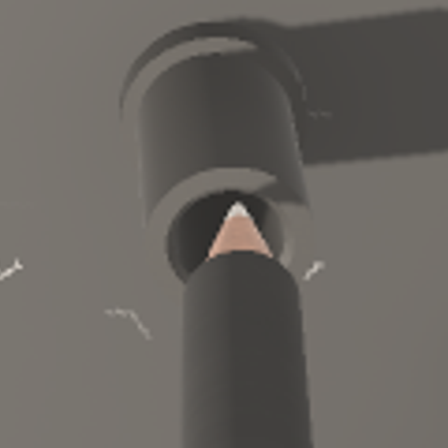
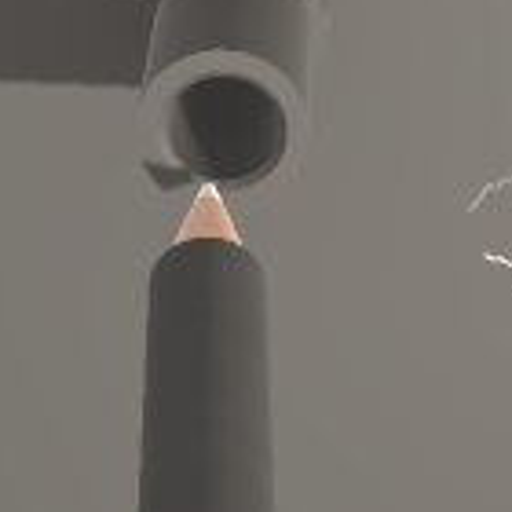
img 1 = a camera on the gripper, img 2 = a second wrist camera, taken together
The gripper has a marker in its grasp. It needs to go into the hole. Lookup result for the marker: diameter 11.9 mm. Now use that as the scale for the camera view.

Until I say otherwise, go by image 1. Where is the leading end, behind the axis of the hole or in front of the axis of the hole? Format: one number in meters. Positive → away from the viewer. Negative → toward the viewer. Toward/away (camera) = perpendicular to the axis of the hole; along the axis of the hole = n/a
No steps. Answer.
-0.006

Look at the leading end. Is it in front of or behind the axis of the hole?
In front

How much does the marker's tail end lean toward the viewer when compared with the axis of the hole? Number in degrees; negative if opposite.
+3

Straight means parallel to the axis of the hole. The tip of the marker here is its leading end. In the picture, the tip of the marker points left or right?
right

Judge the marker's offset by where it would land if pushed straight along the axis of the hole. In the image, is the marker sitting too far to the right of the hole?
Yes
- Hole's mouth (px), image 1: (230, 244)
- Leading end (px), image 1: (238, 208)
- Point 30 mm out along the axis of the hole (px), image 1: (249, 387)
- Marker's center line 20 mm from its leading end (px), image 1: (241, 291)
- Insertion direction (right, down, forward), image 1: [-0.06, -0.46, 0.89]
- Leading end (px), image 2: (208, 186)
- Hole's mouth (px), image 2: (222, 132)
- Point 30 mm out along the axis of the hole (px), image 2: (210, 252)
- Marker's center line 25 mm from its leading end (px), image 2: (207, 301)
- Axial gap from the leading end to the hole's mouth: 0.002 m
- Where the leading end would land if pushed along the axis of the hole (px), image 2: (208, 178)
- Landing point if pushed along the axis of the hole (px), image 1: (236, 198)

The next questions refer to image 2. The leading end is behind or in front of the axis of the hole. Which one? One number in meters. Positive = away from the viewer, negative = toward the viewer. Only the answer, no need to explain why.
+0.006
